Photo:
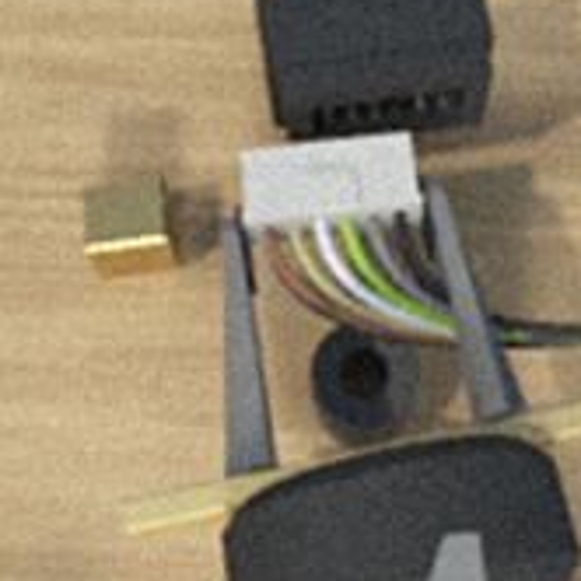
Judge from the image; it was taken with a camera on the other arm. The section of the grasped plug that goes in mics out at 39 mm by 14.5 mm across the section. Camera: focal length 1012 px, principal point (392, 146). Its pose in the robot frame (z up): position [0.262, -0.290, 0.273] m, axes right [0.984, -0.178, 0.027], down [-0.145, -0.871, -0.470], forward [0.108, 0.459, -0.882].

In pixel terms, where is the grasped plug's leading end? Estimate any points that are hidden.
(326, 154)
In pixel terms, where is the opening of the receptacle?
(388, 112)
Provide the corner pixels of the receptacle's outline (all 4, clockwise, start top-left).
(310, 108), (465, 86), (460, 115), (313, 137)
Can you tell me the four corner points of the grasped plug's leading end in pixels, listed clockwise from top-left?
(241, 149), (408, 132), (406, 158), (248, 175)
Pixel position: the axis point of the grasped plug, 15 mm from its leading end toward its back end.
(332, 212)
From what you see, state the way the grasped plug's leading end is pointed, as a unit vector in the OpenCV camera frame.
[-0.12, -0.90, 0.43]
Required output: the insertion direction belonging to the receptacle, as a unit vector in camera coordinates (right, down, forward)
[-0.18, -0.87, 0.46]
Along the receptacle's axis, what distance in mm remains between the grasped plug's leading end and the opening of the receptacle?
14.3 mm
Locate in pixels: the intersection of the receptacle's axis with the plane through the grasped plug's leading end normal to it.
(398, 161)
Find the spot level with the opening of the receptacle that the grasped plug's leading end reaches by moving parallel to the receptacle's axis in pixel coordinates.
(318, 103)
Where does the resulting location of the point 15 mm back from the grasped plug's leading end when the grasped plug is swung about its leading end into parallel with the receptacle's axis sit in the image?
(336, 210)
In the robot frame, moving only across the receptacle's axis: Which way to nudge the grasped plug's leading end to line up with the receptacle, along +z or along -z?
-z
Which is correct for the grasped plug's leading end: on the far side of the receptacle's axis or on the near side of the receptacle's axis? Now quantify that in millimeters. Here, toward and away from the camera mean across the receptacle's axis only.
Near side, 10.9 mm
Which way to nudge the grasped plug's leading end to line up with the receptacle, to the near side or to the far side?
Far side
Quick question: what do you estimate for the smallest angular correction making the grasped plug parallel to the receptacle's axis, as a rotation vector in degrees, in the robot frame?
[-2, 0, 3]
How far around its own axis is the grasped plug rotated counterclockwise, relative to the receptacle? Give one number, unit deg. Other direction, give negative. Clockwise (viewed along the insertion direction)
1
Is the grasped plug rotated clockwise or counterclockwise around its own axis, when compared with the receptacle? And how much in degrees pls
Counterclockwise, 1°
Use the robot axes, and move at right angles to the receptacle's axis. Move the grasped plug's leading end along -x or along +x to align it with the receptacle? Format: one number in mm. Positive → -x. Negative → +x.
-17.7
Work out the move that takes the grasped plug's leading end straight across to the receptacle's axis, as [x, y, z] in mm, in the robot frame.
[17.7, 0.0, -9.4]
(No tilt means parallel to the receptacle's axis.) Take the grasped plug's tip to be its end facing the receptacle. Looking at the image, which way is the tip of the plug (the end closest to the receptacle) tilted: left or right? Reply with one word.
right
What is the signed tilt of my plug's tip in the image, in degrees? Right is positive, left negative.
3°
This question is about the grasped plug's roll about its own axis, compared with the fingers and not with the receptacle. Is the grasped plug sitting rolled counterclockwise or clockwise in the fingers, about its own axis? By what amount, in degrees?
0°
